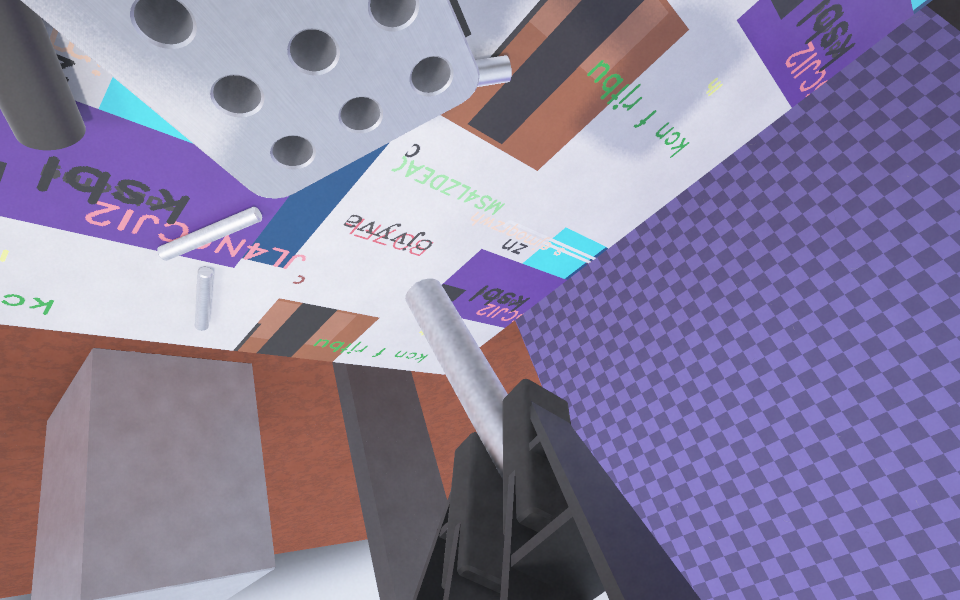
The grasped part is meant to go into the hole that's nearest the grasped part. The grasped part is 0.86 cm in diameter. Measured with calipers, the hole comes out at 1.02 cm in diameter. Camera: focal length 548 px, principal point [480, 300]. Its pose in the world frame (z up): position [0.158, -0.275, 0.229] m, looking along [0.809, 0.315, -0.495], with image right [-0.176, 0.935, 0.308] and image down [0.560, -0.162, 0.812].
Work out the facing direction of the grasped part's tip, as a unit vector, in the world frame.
[0.12, -0.14, -0.98]
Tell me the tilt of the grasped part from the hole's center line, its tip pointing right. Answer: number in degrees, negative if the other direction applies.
-9.8
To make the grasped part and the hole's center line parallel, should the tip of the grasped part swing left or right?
right
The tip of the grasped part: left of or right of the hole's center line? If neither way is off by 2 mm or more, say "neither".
neither
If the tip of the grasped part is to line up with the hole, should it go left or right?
left
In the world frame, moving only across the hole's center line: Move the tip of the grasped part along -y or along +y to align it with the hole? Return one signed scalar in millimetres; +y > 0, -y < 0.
-2.9
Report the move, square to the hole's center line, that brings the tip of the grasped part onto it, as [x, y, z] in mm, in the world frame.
[-5.7, -2.9, 0.0]
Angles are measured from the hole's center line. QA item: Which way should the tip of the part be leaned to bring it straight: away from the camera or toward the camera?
The tip should be leaned 4.6° toward the camera.
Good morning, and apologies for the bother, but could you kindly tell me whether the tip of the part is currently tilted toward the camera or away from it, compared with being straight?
Away
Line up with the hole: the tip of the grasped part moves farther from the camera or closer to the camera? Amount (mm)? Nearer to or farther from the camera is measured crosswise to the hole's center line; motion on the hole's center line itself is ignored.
6.2 mm closer
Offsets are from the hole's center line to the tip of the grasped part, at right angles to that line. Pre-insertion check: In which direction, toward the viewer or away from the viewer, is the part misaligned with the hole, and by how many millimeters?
Away from the viewer, 6.2 mm
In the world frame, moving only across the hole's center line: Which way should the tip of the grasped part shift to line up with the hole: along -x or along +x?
-x
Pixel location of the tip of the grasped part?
[421, 290]
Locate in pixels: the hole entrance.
[361, 115]
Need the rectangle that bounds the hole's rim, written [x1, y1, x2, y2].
[341, 98, 380, 131]
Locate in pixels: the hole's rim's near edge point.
[355, 99]
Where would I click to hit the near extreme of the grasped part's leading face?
[418, 280]
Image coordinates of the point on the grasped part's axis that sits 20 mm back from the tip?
[461, 359]
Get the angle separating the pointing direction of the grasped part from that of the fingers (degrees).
36.2
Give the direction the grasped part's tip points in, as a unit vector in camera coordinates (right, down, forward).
[-0.46, -0.71, 0.54]
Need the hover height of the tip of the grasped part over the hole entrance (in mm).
52.5
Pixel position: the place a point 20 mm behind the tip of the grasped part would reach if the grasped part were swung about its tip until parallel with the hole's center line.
[447, 369]
